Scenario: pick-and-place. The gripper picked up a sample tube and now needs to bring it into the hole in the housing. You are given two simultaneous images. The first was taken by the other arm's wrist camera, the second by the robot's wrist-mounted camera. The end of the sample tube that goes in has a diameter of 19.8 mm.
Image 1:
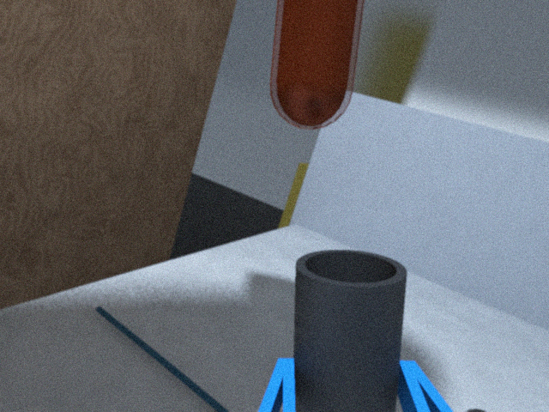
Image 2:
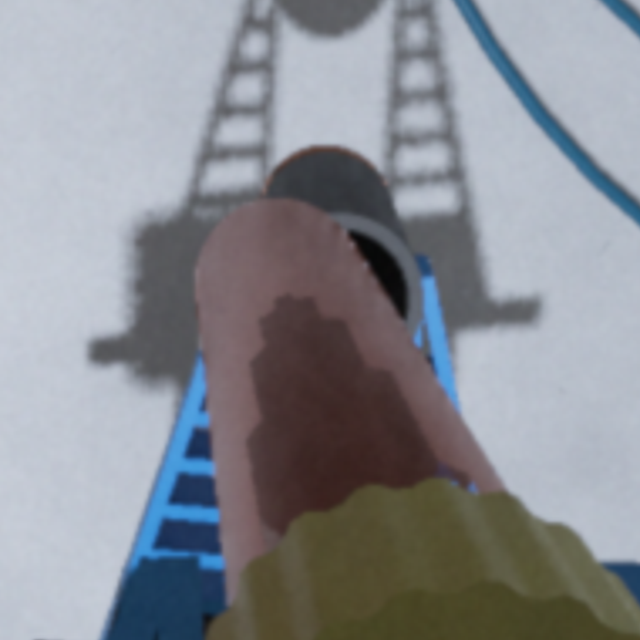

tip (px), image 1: (306, 128)
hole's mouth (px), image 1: (349, 265)
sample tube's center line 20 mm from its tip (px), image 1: (316, 42)
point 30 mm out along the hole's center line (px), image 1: (356, 130)
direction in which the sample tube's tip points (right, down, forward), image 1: [-0.10, 0.98, 0.16]
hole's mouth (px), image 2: (338, 297)
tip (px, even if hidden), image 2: (272, 264)
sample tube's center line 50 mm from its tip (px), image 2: (314, 387)
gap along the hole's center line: 30 mm
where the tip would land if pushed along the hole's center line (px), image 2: (273, 213)
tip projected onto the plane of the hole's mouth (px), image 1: (303, 249)
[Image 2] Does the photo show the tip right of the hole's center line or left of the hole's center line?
left
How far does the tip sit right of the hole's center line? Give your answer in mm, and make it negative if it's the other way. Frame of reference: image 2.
-9
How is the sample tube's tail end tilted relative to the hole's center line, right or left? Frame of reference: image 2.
right
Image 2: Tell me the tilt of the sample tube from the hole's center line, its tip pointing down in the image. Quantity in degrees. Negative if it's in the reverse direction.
+1
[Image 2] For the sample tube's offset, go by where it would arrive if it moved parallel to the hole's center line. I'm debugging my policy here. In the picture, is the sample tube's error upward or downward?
Upward
